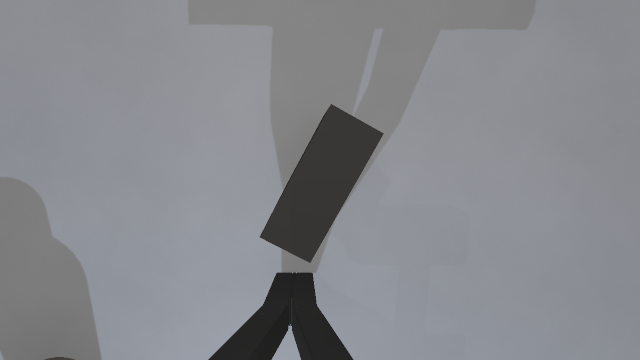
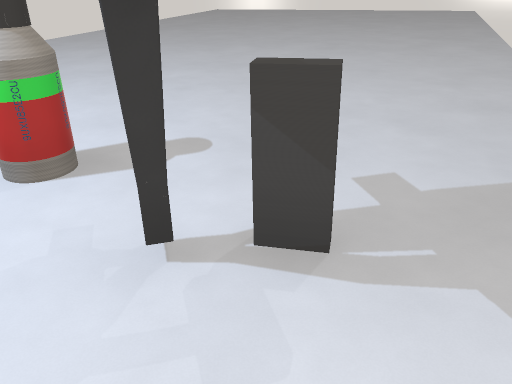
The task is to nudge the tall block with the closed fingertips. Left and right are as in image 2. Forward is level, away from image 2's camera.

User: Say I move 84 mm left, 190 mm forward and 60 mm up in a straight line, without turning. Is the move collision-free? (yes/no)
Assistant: yes
